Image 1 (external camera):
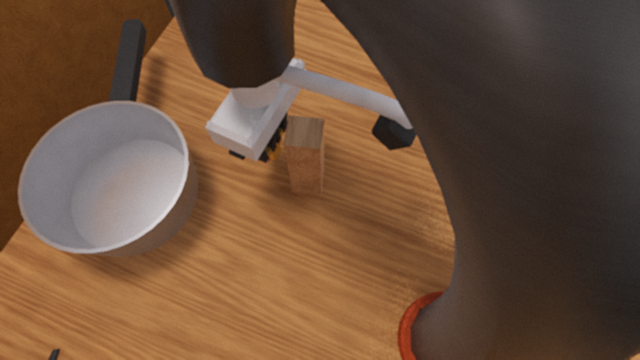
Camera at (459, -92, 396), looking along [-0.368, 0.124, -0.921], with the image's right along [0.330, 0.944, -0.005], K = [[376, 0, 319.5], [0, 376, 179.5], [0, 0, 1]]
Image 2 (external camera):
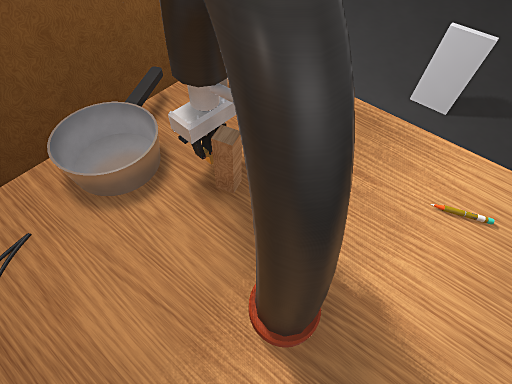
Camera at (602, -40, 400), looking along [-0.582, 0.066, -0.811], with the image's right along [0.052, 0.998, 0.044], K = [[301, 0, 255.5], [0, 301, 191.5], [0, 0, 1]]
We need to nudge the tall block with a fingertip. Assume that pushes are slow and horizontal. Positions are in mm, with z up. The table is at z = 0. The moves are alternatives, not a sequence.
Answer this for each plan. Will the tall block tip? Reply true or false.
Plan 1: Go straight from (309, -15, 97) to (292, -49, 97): true
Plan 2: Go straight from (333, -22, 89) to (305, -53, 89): true
